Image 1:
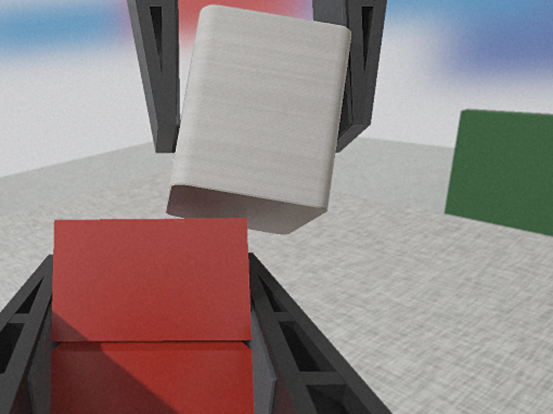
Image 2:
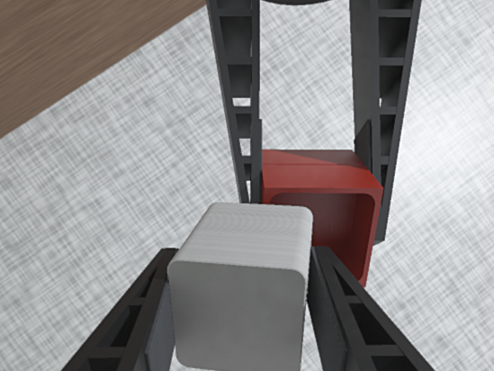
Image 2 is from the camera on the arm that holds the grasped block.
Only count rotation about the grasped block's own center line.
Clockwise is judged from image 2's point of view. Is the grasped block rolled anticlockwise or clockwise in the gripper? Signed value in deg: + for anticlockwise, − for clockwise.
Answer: -0.2
